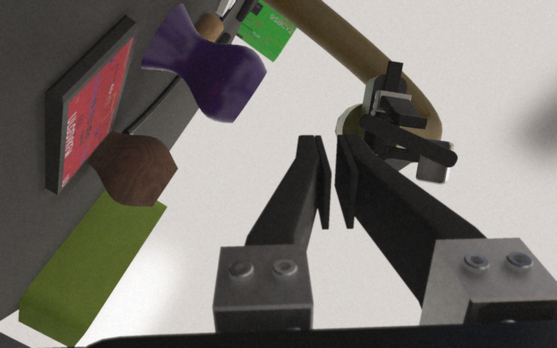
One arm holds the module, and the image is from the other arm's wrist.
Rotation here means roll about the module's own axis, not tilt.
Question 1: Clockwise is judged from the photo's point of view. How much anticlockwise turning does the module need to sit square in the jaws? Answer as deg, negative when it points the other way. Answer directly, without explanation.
16
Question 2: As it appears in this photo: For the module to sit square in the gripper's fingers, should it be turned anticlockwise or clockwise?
Anticlockwise
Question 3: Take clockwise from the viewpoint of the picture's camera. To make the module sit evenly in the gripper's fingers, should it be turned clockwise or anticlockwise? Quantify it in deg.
Anticlockwise, 16 deg
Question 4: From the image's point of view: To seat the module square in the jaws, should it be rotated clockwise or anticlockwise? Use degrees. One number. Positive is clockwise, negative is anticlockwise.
-16
